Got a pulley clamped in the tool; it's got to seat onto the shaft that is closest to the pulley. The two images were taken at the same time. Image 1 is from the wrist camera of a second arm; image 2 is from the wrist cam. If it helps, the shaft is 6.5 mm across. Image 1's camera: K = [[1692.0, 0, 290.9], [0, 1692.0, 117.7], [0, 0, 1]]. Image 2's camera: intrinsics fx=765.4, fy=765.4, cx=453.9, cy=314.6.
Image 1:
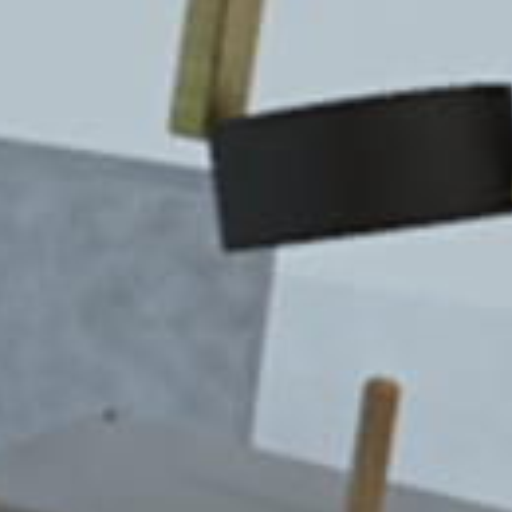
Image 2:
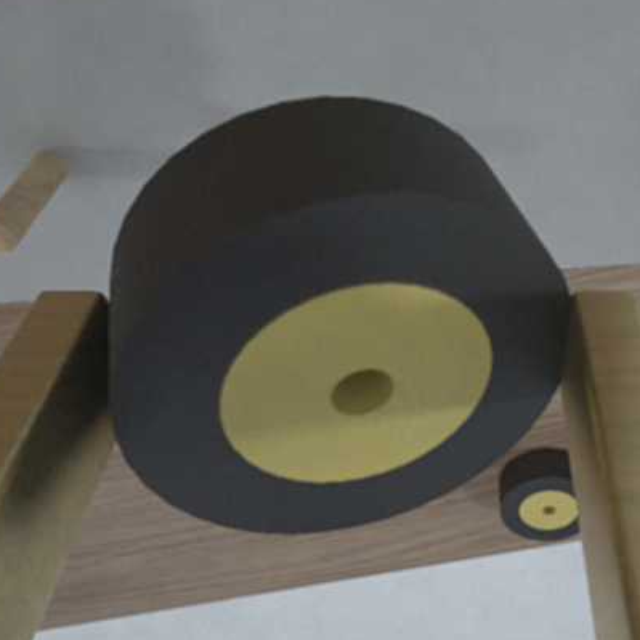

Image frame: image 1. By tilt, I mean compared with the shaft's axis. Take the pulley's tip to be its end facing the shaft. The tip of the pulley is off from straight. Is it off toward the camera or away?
toward
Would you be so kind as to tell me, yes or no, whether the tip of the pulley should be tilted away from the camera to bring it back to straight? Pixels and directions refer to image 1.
Yes
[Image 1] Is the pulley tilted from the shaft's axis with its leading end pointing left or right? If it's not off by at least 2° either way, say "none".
right
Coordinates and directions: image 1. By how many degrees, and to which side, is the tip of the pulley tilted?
17° to the right
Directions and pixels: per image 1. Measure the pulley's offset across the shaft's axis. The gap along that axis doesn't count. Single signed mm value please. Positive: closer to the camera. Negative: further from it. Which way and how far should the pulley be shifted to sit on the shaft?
-7
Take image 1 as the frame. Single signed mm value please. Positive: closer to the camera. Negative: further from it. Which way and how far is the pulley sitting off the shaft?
7
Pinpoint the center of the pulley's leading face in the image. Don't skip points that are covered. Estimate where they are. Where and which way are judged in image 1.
[376, 232]
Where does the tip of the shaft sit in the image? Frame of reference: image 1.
[383, 379]
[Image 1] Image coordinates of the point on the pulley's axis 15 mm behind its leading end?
[363, 142]
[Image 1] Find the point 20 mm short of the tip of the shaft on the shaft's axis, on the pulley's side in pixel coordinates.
[402, 263]
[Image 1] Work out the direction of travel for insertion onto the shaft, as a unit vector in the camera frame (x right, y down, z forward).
[-0.16, 0.99, 0.07]
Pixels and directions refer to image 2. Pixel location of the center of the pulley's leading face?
[325, 278]
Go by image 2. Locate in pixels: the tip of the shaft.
[334, 220]
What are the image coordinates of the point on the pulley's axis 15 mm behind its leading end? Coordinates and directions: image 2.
[351, 356]
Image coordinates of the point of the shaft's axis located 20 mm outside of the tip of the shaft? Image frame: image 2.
[318, 300]
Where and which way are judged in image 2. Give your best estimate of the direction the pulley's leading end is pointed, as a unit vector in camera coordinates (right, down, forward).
[-0.32, -0.64, 0.70]
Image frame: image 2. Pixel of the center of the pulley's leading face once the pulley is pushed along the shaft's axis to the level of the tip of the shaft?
[346, 175]
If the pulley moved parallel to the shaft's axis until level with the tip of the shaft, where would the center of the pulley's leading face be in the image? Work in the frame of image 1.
[352, 383]
